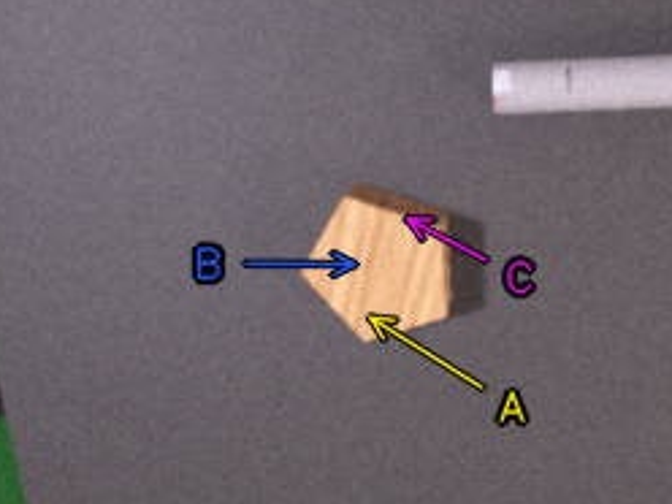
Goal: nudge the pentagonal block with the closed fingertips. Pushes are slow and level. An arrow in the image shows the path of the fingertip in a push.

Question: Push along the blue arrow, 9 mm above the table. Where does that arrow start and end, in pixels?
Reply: From [245, 263] to [354, 264]

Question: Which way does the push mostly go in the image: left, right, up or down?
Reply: right

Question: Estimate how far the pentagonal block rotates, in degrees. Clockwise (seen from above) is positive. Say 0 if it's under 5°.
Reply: 0
